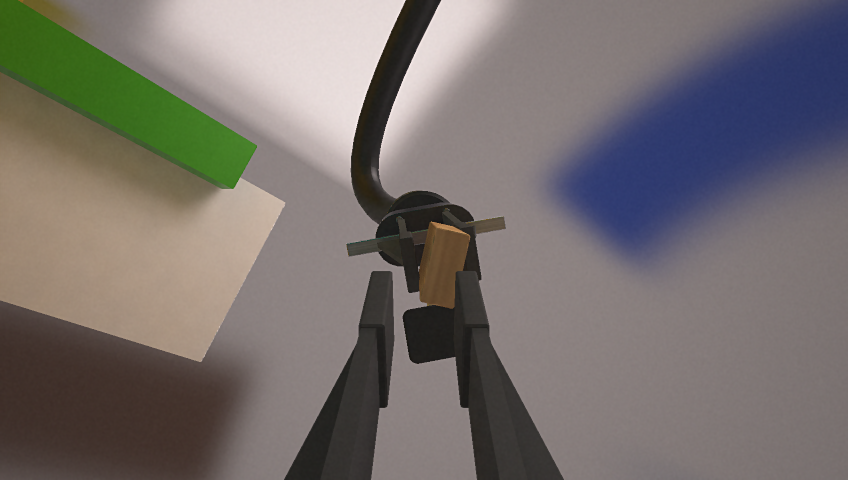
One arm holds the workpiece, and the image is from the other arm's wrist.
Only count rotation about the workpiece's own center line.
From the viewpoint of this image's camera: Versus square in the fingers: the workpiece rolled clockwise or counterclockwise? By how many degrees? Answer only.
Clockwise, 22 degrees
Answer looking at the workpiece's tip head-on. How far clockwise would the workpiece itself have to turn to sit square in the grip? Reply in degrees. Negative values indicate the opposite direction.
-22
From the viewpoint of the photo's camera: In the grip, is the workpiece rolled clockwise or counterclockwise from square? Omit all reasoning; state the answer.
Clockwise
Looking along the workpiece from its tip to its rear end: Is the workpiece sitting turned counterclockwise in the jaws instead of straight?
No
